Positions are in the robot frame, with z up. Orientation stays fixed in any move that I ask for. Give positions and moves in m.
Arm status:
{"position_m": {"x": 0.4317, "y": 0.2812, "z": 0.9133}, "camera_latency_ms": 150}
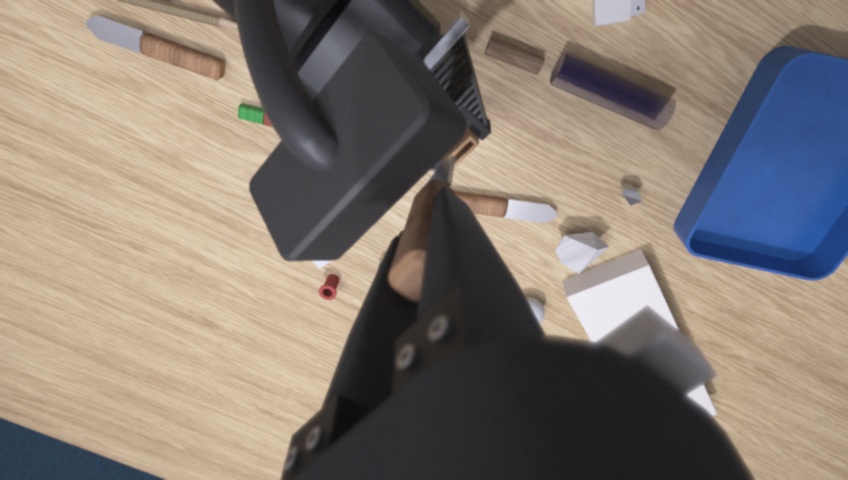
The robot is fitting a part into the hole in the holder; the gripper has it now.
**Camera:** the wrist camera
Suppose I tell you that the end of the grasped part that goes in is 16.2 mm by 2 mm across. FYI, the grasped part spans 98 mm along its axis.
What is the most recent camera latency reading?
150 ms
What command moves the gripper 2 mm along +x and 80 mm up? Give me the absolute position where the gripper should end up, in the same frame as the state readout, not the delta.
{"x": 0.4337, "y": 0.2812, "z": 0.9933}
